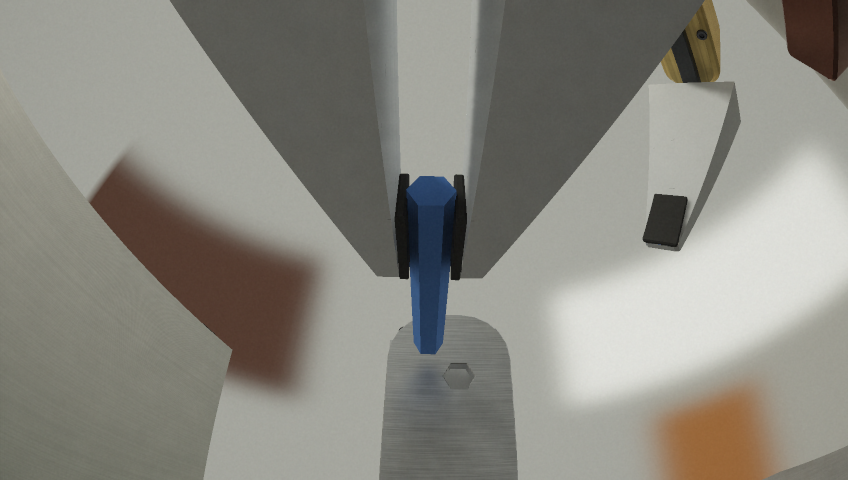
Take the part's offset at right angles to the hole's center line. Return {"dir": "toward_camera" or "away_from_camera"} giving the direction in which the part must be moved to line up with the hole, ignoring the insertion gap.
{"dir": "toward_camera"}

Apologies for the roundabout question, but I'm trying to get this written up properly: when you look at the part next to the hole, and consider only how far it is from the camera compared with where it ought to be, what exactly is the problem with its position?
It's too far from the camera

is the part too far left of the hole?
yes

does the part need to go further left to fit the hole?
no
